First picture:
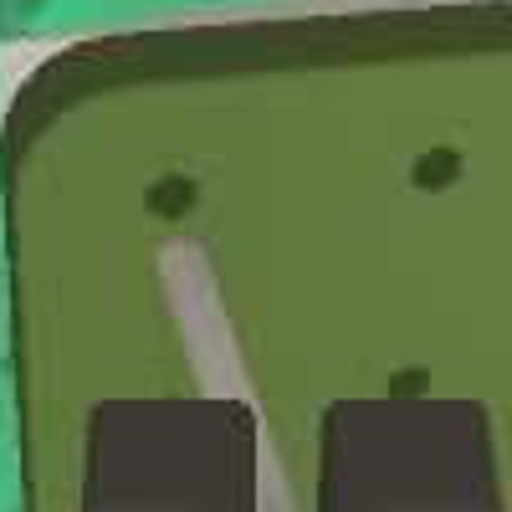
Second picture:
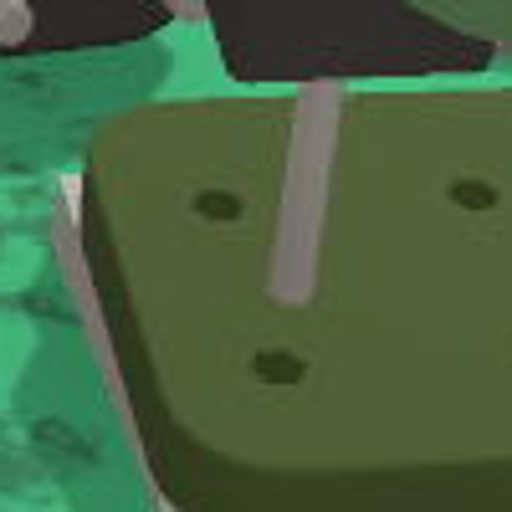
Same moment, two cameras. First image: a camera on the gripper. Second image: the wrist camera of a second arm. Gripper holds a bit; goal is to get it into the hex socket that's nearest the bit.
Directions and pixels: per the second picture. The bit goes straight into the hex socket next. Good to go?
No. Shift the bit 1.2 mm farther from the camera. Then push it straight in.
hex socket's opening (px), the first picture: (171, 197)
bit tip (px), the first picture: (178, 256)
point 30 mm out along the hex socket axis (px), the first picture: (261, 444)
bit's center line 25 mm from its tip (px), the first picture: (255, 475)
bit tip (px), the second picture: (290, 294)
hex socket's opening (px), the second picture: (277, 366)
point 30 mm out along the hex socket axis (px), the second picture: (326, 50)
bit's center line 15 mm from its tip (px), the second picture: (314, 135)
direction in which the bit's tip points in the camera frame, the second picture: [-0.08, 0.82, 0.57]
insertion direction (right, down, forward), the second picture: [-0.08, 0.82, 0.57]
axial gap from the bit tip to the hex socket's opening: 8.2 mm
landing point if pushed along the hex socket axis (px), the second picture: (278, 376)
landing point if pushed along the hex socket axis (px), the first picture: (156, 196)
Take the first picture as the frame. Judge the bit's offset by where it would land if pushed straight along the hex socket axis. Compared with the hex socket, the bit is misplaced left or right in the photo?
Left
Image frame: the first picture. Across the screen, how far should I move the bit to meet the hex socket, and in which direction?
1.1 mm to the right
